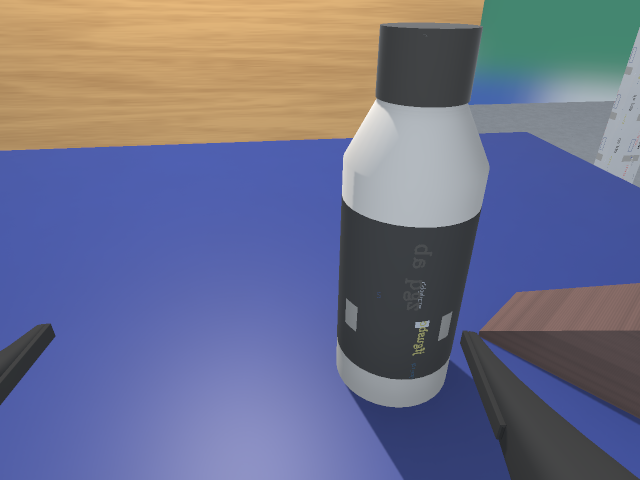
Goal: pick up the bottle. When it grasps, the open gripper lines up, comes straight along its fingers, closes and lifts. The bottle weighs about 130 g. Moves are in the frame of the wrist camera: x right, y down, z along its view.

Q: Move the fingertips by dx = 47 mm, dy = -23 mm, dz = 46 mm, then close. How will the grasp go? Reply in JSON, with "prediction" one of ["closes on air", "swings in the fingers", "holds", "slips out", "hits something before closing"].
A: {"prediction": "holds"}

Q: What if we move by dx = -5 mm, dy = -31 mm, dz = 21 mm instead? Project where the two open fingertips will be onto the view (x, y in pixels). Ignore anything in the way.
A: (79, 215) and (422, 220)

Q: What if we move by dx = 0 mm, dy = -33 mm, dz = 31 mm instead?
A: (111, 211) and (429, 215)

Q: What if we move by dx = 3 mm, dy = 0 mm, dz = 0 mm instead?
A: (66, 329) and (473, 336)

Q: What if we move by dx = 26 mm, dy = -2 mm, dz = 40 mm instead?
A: (196, 299) and (496, 304)
